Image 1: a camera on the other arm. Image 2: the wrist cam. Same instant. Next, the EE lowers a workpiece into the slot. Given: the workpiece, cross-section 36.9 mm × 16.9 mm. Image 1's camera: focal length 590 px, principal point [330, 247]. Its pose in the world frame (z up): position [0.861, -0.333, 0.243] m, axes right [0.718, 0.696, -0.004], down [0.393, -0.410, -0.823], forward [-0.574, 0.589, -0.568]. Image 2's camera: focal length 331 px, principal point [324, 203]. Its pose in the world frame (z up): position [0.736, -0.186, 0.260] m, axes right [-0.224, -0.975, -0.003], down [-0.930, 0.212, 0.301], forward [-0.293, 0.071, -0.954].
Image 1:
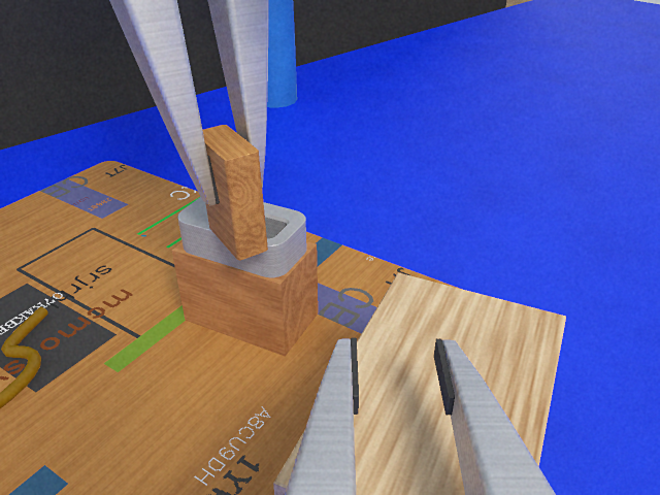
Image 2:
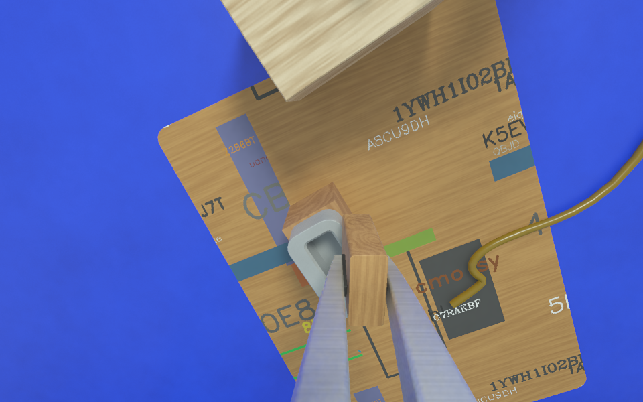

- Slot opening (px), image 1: [249, 220]
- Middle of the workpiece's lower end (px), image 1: [238, 238]
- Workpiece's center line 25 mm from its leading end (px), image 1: [232, 196]
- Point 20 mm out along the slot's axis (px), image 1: [245, 188]
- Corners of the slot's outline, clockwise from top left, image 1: [209, 220], [229, 205], [288, 220], [270, 238]
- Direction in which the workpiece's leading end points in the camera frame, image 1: [0.02, 0.82, 0.57]
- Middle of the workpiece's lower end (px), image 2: [355, 242]
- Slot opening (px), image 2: [333, 262]
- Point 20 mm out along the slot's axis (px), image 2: [334, 279]
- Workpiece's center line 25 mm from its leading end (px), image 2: [360, 261]
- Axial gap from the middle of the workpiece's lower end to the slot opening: 1.6 mm
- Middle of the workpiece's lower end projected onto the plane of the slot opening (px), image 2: [355, 241]
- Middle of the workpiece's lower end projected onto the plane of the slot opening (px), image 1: [238, 241]
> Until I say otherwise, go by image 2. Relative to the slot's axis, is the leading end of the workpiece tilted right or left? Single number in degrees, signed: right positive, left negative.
-1
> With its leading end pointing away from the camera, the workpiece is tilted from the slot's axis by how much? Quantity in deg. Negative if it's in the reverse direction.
0
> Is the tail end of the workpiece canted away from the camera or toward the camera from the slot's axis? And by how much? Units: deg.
0°
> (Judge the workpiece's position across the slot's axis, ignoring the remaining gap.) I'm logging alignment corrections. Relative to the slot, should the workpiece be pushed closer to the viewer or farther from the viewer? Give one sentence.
It should be pushed farther from the viewer.
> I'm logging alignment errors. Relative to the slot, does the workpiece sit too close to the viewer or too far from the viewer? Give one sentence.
It sits too close to the viewer.
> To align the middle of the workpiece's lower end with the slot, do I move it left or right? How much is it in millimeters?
15.2 mm left
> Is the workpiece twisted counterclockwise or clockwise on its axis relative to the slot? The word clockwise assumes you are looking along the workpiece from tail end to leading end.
Clockwise
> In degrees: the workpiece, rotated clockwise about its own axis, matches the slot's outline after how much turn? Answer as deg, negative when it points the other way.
-31
